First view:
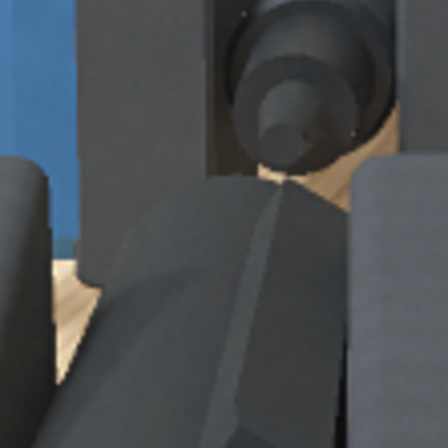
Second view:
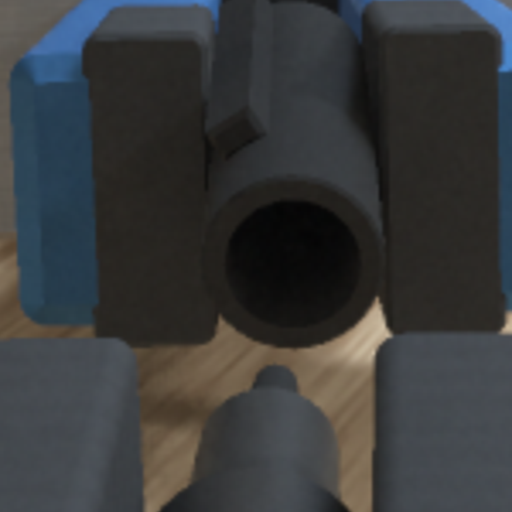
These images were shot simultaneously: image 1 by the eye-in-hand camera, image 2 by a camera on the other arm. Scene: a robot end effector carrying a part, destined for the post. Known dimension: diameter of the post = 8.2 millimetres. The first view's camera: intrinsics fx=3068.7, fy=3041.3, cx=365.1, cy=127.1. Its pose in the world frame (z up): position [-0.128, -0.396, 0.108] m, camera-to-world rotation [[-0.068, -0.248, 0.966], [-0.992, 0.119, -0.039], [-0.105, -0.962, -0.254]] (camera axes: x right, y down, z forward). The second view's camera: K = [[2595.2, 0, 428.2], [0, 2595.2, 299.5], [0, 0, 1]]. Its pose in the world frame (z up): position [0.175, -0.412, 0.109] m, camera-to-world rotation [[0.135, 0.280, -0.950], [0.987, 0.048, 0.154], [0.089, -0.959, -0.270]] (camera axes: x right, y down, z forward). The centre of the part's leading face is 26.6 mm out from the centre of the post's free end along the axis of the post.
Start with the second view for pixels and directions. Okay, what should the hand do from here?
Move the part 2.4 mm towards the camera. Then guide it straight on.
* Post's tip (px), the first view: (282, 144)
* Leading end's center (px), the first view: (238, 297)
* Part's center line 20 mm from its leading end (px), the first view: (208, 414)
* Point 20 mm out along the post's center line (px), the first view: (250, 219)
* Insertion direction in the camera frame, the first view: [0.05, -0.18, 0.98]
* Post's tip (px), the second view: (275, 384)
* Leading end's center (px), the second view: (292, 264)
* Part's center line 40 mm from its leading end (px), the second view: (293, 98)
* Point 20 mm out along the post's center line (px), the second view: (288, 263)
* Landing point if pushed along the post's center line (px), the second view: (277, 424)
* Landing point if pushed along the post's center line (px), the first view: (282, 186)
